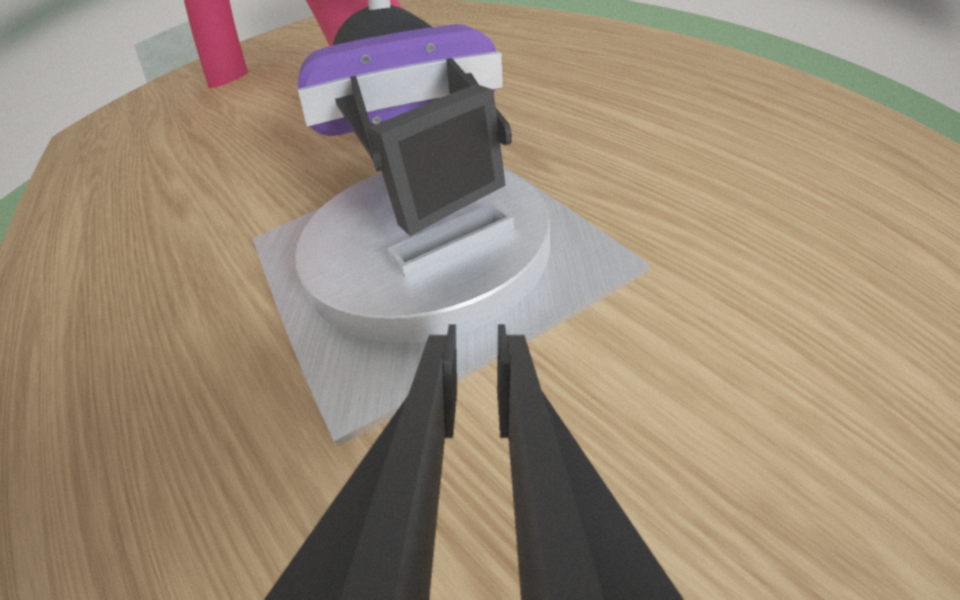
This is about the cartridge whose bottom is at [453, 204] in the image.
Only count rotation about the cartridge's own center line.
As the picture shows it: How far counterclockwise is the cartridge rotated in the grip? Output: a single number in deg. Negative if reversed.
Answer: 18
